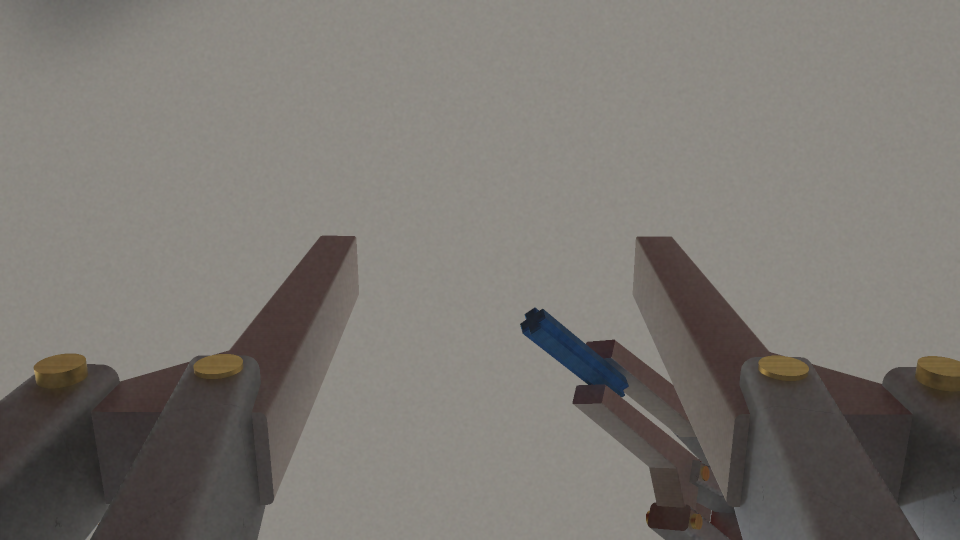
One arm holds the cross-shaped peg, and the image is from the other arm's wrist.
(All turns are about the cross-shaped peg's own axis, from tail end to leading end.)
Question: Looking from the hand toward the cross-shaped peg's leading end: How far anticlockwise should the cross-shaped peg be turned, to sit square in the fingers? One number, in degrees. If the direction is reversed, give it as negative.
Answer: 31

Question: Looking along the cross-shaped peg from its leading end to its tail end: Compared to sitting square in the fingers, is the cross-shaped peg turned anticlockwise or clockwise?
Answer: anticlockwise

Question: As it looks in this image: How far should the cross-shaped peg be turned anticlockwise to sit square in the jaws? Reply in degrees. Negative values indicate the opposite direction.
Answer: -31
